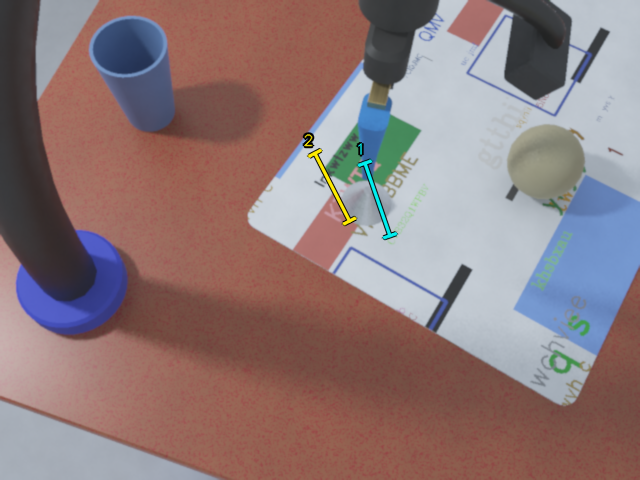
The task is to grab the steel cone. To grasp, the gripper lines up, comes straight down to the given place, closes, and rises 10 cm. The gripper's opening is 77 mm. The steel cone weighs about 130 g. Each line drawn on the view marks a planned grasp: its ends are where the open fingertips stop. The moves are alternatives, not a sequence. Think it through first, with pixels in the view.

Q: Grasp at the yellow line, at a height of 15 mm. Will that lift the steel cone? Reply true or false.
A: Open fingertips: (314, 153) and (349, 221)
Way in: clear.
Between the pads: nothing. They close 10 mm to the side of it.
Answer: false

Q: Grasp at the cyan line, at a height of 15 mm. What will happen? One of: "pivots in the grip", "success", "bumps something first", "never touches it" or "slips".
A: Open fingertips: (364, 163) and (389, 235)
Way in: clear.
The fingers overlap it by 10 mm from their tips.
They meet a corner or a slope.
That's too steep for friction to hold.
Answer: slips
